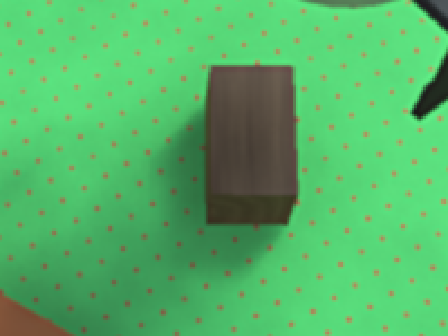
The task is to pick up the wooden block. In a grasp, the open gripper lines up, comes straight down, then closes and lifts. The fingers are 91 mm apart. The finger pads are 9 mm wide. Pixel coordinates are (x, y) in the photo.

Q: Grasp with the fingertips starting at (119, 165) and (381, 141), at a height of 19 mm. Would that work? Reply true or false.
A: true
